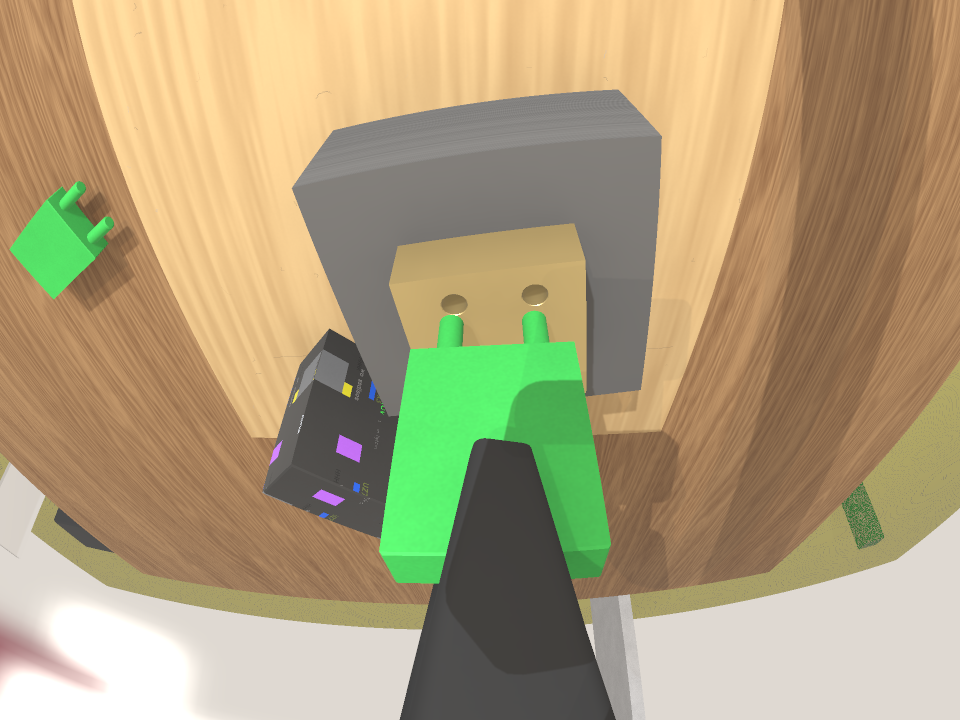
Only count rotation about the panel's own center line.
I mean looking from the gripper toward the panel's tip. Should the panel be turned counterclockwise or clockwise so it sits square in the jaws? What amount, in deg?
Clockwise, 16°
